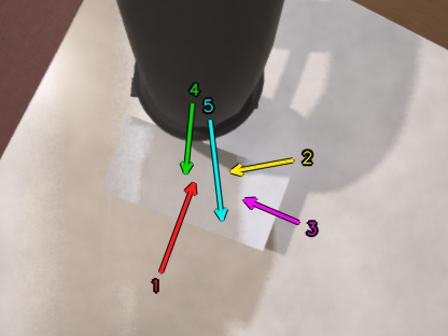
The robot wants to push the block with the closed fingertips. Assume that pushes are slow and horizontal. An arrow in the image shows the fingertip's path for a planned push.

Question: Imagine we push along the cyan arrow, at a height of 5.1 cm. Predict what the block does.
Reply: It slides, and turns clockwise by about 35° (seen from above).
